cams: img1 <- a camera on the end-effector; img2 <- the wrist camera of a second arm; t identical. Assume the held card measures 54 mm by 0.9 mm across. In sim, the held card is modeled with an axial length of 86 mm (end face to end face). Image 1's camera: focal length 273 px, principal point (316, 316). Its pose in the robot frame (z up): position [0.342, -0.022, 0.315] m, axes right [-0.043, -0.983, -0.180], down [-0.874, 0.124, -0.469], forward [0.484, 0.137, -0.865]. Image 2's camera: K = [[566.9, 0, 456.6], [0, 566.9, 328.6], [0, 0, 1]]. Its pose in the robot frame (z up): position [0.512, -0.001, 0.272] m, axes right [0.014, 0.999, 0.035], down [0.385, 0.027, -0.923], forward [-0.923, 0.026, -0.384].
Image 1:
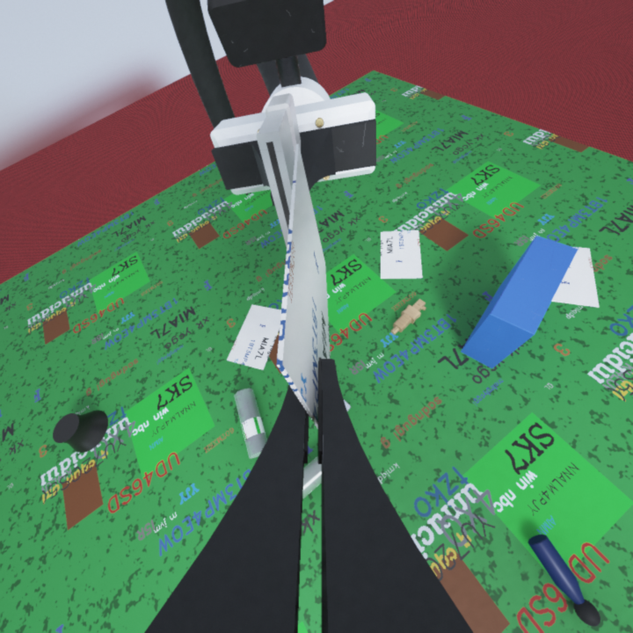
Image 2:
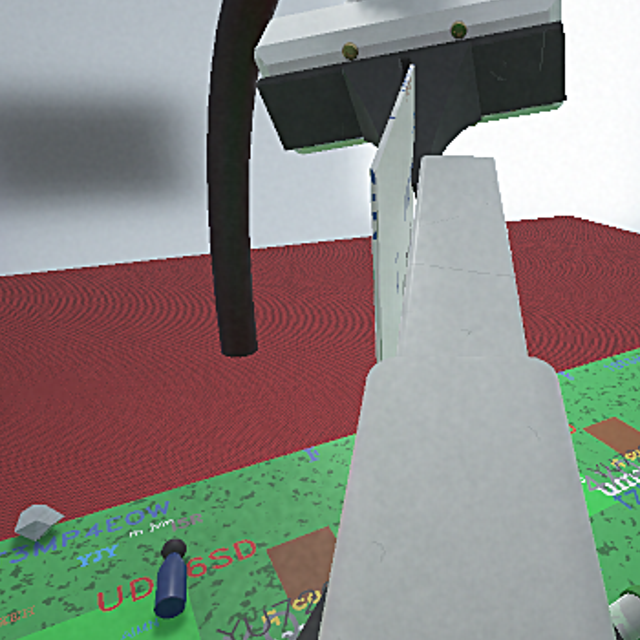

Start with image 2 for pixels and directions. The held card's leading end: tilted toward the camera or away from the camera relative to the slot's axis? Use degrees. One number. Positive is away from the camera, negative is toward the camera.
-4
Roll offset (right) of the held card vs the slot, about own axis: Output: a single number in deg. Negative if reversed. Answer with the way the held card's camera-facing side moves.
2
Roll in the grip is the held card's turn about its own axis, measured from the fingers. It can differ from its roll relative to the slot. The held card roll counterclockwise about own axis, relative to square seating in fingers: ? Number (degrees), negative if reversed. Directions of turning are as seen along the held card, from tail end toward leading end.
13
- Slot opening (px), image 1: (287, 214)
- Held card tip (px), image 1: (313, 214)
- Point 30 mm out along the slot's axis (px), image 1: (281, 254)
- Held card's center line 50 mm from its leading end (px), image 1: (314, 303)
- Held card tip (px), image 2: (378, 350)
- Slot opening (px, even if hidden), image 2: (456, 366)
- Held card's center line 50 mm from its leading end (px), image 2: (402, 221)
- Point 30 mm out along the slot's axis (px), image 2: (456, 262)
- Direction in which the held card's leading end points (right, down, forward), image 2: [0.01, 0.54, -0.84]
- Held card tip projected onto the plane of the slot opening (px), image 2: (376, 365)
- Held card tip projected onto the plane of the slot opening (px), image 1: (313, 210)
